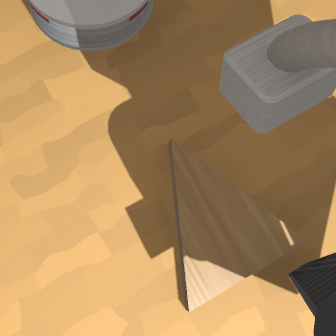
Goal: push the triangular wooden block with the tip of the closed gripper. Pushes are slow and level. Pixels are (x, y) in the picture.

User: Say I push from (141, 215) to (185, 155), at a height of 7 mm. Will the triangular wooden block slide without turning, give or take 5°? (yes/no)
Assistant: no
